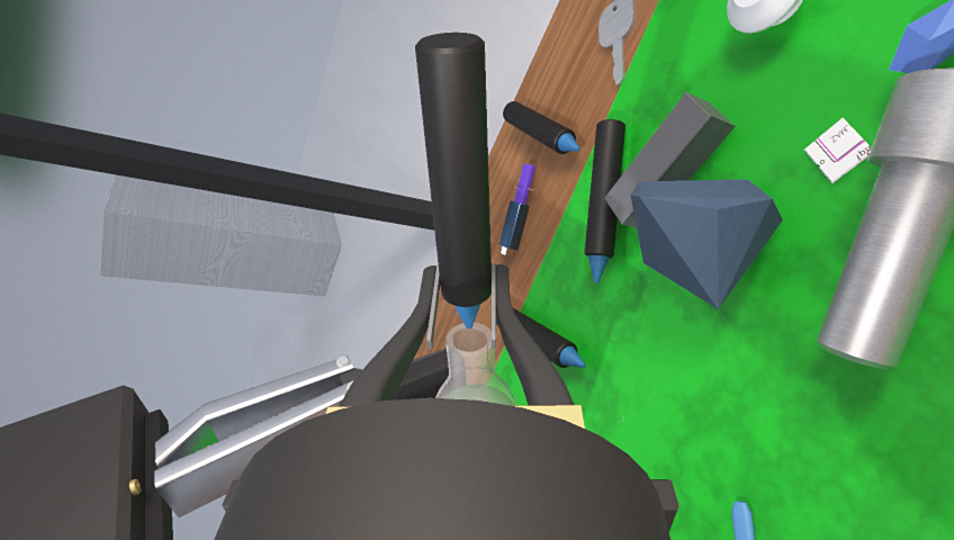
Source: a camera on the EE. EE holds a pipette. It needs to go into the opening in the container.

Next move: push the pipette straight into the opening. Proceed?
Yes. It's lined up and straight, so push it straight in.
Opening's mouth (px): (469, 338)
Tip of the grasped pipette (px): (469, 326)
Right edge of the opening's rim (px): (487, 337)
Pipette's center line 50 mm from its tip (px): (460, 197)
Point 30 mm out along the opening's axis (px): (465, 270)
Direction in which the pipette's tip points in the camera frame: [0.04, 0.79, 0.61]
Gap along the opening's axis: 5.9 mm
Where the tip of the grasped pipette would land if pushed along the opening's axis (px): (469, 338)
